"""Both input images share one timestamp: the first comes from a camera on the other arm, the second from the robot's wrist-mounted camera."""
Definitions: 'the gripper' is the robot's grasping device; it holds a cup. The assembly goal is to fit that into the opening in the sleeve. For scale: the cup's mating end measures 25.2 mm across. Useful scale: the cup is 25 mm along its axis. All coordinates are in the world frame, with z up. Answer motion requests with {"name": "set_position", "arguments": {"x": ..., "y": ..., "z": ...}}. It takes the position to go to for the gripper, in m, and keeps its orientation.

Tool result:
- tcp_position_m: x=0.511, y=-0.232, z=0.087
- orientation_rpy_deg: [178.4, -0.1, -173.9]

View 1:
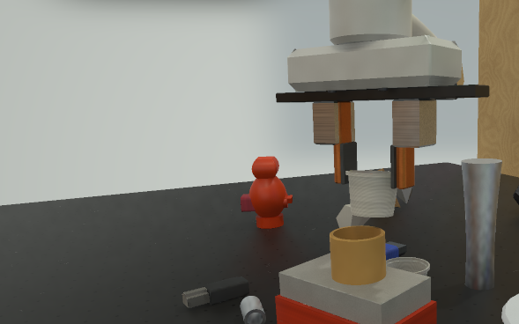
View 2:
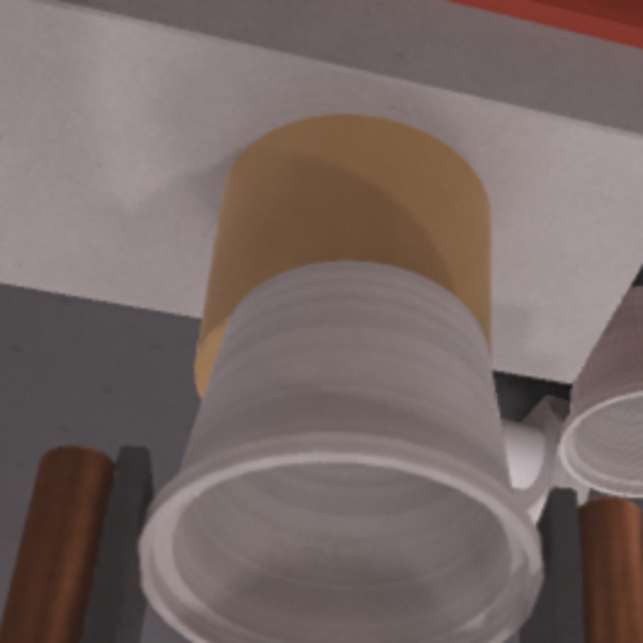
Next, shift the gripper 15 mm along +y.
{"name": "set_position", "arguments": {"x": 0.511, "y": -0.217, "z": 0.087}}
